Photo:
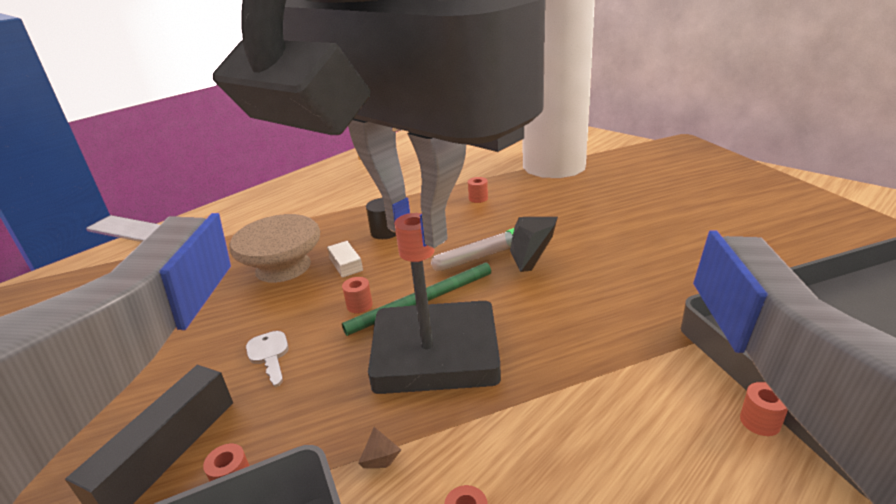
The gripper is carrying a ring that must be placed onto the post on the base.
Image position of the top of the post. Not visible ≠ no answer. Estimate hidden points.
(416,259)
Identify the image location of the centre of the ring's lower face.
(416,252)
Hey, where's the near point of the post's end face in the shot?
(416,262)
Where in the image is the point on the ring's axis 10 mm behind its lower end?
(414,235)
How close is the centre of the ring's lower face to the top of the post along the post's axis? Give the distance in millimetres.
8 mm
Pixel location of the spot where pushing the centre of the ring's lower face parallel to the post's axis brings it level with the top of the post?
(418,265)
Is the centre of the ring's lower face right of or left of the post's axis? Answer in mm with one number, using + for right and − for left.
+1
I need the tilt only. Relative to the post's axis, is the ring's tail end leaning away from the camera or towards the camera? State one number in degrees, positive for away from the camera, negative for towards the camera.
-0.1
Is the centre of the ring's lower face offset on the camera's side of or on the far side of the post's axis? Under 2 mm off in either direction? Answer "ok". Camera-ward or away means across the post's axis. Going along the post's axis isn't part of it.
Camera's side
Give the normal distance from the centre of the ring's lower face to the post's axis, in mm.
6
